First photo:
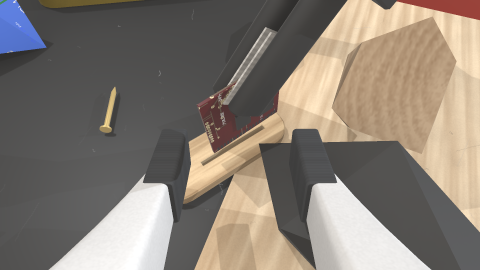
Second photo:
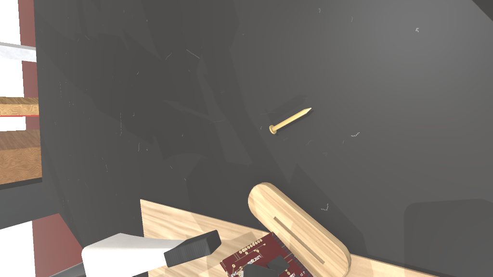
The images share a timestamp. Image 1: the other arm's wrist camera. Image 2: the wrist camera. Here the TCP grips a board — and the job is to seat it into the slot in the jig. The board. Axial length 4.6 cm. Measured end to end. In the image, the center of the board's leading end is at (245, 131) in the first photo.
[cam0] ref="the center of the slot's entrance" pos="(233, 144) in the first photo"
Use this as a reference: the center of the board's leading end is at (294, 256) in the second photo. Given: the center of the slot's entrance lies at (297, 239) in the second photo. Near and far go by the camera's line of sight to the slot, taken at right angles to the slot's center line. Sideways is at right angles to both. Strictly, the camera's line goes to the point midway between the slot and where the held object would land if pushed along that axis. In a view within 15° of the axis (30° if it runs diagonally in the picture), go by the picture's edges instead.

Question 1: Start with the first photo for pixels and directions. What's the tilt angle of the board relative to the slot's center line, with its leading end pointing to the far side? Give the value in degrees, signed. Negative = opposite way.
5.1
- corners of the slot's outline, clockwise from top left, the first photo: (200, 162), (262, 124), (264, 127), (203, 165)
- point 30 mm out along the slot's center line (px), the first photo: (233, 113)
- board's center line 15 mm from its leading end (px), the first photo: (244, 117)
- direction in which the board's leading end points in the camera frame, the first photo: [0.06, 0.44, 0.90]
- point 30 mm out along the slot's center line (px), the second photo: (274, 261)
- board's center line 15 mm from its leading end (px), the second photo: (280, 267)
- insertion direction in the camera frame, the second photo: [0.61, -0.10, 0.78]
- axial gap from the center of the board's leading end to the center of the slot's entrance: 11.7 mm
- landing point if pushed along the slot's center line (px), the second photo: (302, 248)
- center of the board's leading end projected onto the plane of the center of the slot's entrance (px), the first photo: (245, 142)
